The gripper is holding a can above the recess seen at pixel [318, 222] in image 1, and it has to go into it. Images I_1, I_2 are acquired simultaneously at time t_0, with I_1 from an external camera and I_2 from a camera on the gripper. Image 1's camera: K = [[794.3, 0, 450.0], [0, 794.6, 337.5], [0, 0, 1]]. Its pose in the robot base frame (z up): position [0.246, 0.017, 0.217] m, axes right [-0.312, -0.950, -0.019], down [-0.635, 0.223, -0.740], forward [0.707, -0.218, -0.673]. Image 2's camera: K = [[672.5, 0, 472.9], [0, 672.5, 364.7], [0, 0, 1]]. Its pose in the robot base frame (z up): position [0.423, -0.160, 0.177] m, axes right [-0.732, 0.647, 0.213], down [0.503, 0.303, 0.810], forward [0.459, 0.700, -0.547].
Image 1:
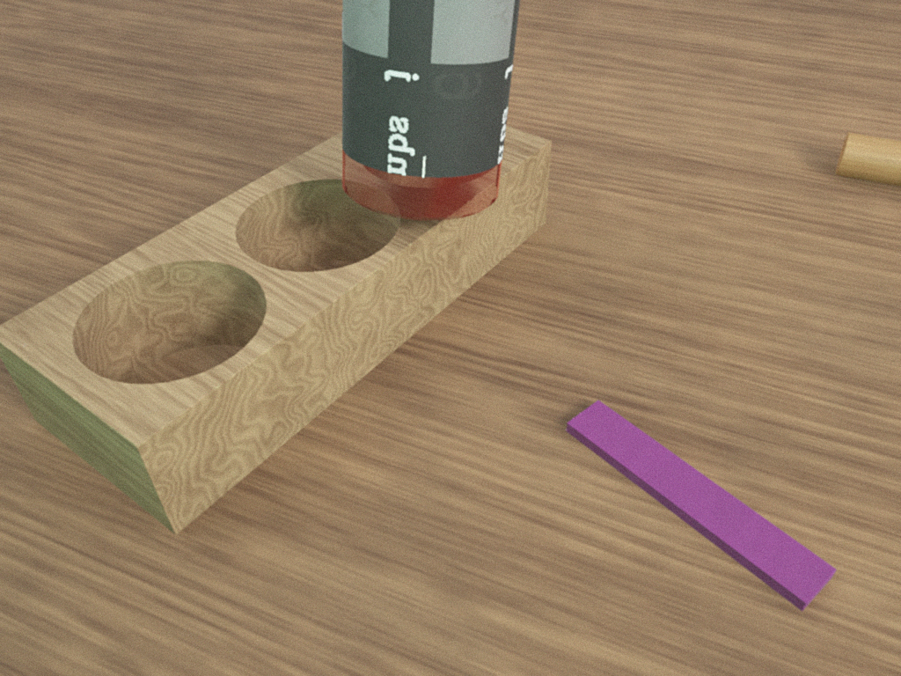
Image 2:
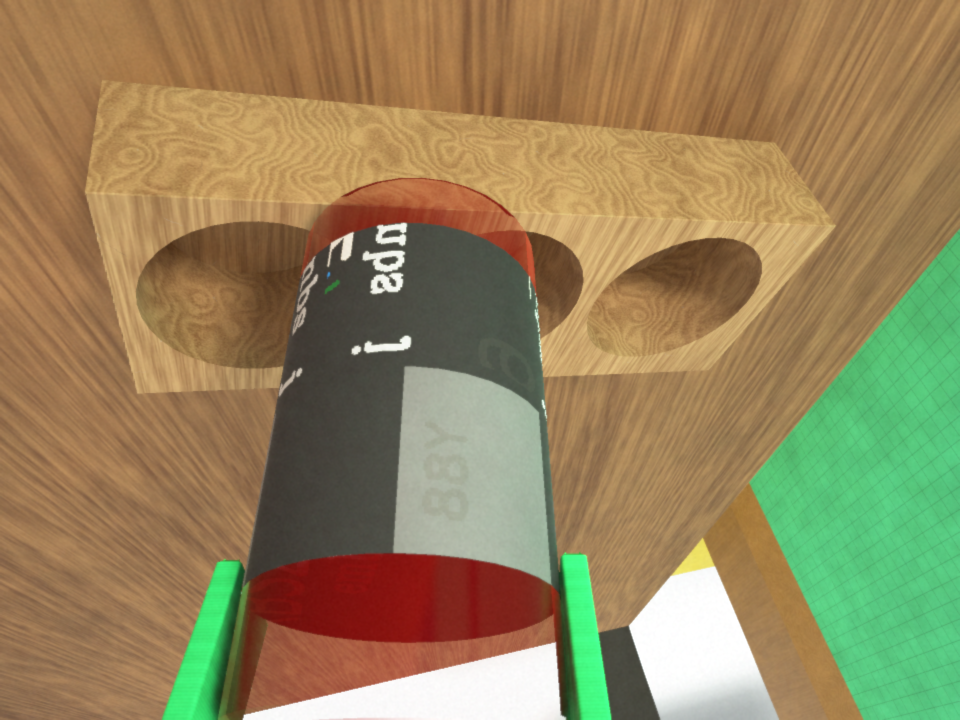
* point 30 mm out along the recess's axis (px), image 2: x=510, y=380
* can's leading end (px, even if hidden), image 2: x=420, y=262
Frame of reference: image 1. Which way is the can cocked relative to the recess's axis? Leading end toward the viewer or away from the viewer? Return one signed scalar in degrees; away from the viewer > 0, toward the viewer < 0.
-10
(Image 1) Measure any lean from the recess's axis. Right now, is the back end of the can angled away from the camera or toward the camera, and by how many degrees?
Away from the camera, 10 degrees
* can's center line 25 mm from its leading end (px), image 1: x=424, y=127
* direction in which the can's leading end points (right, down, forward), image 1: [-0.07, 0.85, 0.52]
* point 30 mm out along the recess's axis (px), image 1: x=307, y=152
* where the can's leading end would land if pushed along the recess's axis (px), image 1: x=421, y=211
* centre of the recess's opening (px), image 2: x=487, y=303
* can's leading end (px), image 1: x=420, y=191
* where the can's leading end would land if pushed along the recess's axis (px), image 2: x=415, y=237
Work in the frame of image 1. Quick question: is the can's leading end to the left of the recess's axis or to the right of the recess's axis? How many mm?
40.3 mm right
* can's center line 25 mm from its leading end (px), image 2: x=417, y=336
